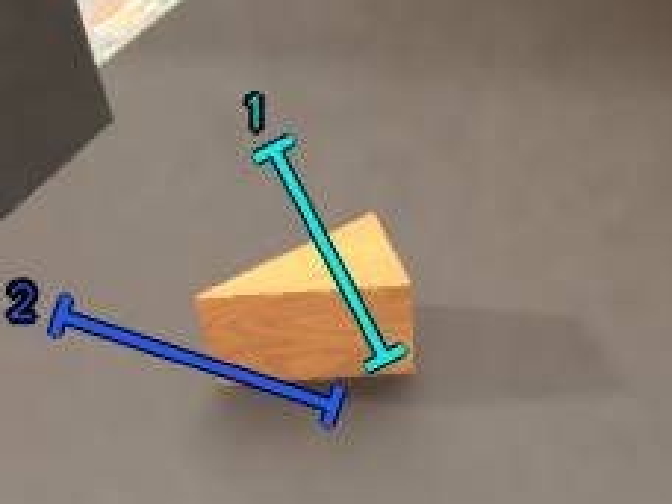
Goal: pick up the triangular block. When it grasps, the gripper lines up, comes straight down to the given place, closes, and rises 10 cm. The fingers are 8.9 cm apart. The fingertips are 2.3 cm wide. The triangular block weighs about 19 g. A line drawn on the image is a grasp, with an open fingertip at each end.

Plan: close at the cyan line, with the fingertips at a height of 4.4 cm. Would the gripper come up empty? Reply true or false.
true
